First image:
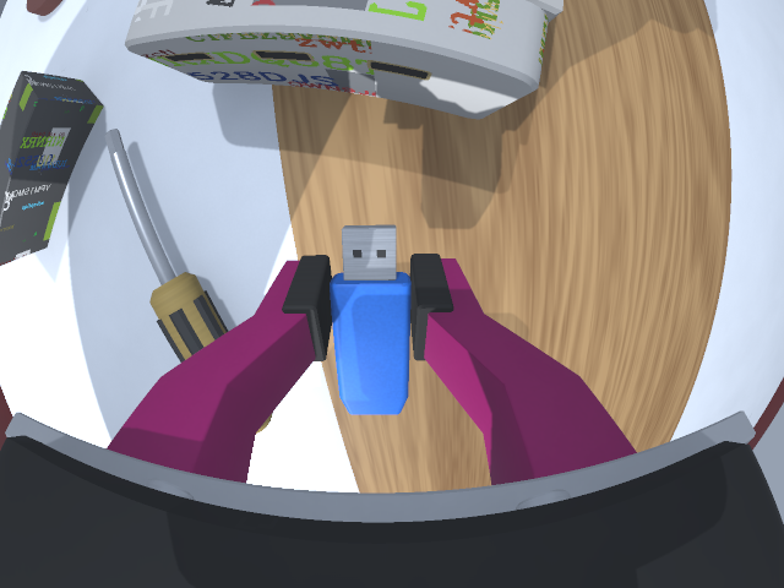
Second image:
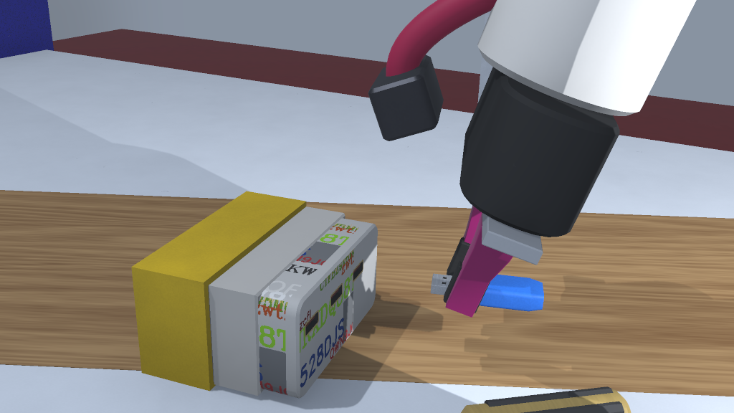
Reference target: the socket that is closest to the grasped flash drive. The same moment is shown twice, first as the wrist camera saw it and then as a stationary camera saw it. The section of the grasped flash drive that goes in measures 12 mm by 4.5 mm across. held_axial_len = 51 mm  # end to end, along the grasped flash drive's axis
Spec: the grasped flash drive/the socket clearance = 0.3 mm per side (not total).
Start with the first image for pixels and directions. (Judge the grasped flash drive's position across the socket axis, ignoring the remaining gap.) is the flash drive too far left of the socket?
no
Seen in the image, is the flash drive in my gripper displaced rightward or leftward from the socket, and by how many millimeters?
Rightward, 1 mm
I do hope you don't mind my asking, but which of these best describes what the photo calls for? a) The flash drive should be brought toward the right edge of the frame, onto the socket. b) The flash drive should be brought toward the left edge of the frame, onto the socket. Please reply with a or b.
b
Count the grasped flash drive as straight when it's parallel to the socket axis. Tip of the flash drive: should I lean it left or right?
Right.
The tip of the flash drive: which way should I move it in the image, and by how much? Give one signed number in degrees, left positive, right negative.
-12.0°
